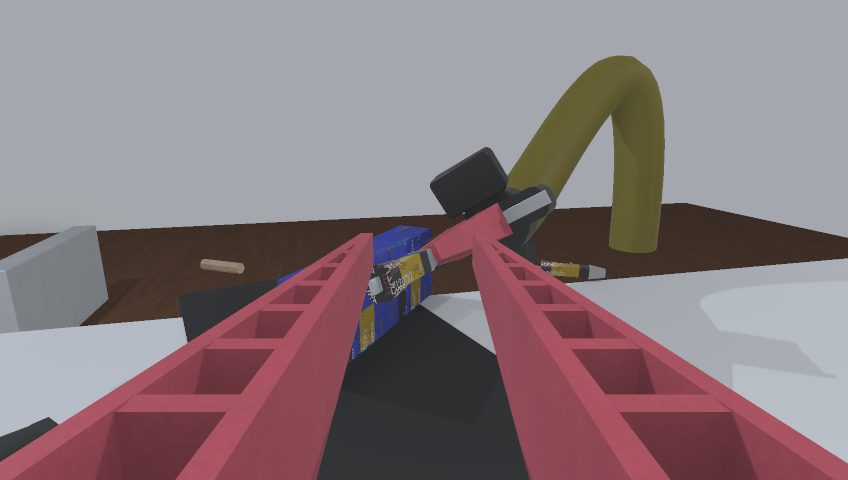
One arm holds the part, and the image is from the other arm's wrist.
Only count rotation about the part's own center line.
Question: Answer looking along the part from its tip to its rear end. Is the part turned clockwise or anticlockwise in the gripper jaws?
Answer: clockwise

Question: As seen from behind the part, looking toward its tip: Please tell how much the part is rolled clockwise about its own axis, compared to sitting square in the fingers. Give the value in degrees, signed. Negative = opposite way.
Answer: -12.5
